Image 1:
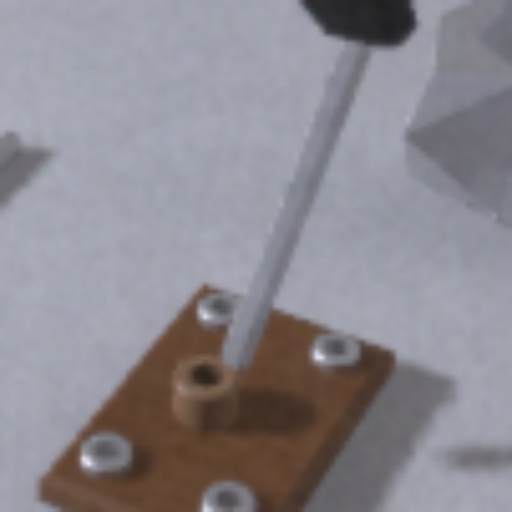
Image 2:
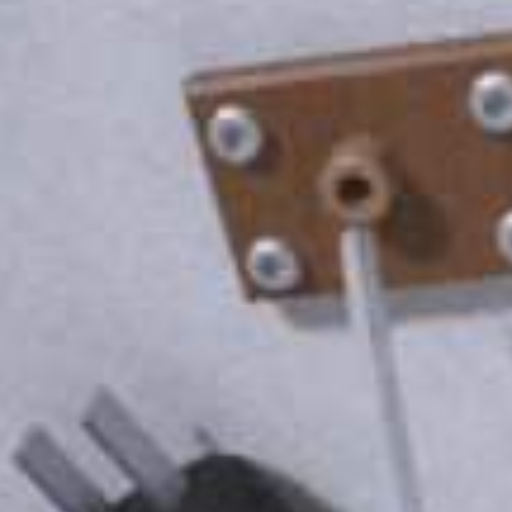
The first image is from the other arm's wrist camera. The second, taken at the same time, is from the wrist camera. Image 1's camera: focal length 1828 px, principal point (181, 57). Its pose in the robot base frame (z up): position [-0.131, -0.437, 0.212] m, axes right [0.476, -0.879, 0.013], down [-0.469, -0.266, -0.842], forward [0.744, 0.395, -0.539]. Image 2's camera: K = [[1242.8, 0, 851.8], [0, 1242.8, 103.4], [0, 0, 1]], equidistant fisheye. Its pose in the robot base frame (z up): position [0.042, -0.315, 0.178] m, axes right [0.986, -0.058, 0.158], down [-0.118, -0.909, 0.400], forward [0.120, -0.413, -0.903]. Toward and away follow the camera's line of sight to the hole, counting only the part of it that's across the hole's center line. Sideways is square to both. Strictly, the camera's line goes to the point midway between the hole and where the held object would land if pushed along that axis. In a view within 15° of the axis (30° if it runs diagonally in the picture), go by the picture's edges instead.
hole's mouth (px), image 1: (206, 375)
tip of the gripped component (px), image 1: (234, 361)
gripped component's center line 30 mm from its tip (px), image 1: (322, 133)
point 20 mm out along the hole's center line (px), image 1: (210, 235)
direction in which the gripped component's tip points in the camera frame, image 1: [-0.30, 0.86, 0.42]
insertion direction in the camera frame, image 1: [-0.01, 0.84, 0.54]
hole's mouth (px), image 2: (354, 192)
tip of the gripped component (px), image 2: (356, 240)
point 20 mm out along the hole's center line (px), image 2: (310, 303)
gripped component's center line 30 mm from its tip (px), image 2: (395, 474)
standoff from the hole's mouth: 3.5 mm
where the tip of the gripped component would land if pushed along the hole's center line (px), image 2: (363, 223)
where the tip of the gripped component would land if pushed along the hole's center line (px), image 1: (233, 384)

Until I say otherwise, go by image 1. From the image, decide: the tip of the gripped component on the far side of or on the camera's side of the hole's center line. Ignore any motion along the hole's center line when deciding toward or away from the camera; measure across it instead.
camera's side

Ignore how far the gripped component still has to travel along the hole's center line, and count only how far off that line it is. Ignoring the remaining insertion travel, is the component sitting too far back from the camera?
No.

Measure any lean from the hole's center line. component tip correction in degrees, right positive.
16

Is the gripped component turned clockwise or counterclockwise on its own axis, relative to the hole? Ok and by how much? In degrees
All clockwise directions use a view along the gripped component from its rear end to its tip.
Can't tell exactly from this view: probably between 35° clockwise and 0°. A closer look or another angle would help.

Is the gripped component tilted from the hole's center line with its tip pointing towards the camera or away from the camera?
towards

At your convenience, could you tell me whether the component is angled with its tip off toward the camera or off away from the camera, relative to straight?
Toward
